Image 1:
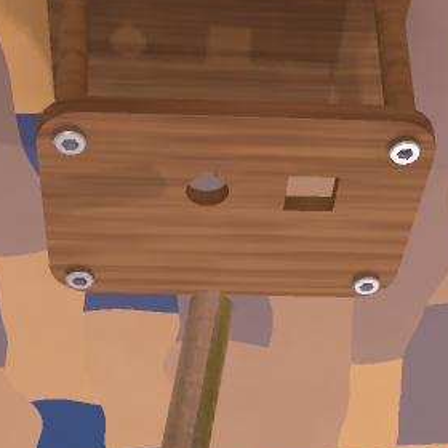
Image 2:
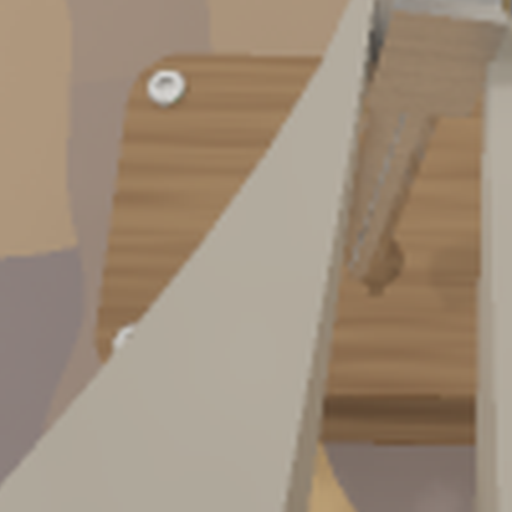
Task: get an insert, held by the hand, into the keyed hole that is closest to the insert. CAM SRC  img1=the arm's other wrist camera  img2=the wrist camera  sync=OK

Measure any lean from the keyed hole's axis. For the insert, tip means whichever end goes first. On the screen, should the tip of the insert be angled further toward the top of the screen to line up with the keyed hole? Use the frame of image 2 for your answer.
Yes

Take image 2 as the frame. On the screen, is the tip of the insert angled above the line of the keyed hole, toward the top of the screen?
No

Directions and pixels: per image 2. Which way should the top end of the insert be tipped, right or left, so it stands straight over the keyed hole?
It should be tipped left.

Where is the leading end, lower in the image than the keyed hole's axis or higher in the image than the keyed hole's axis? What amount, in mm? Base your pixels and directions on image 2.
Lower, 4.2 mm

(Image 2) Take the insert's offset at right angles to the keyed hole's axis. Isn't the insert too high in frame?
No
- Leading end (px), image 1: (212, 304)
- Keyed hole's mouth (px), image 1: (207, 191)
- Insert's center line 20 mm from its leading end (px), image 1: (190, 417)
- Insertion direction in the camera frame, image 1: [-0.03, -0.91, 0.41]
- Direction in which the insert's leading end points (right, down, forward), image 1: [0.15, -0.91, 0.37]
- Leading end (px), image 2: (359, 241)
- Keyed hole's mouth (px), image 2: (377, 260)
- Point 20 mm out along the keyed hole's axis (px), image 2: (365, 220)
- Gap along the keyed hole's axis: 25.9 mm
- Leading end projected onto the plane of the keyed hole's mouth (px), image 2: (375, 291)
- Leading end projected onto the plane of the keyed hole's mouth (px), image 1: (208, 174)

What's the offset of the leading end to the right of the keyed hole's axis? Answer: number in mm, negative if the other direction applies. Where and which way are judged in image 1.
0.3

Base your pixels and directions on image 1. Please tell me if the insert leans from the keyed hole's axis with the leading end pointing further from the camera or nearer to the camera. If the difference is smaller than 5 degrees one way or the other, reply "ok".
ok

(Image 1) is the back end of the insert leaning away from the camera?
yes

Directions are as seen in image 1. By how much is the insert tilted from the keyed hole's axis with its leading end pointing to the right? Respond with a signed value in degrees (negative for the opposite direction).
11
